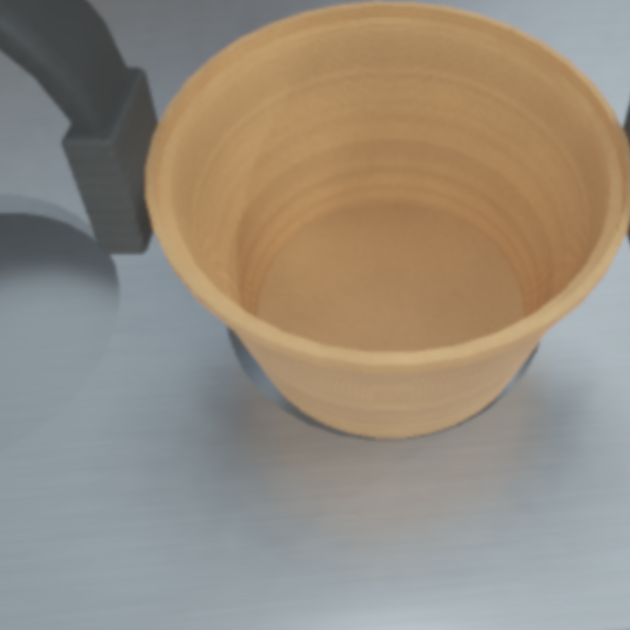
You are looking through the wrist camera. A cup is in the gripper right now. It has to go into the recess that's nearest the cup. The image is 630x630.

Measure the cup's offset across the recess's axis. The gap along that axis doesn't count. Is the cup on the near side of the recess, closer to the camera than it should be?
Yes
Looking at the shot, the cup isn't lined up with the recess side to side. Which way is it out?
Right
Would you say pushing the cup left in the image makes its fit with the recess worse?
No
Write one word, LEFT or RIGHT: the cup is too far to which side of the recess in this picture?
RIGHT
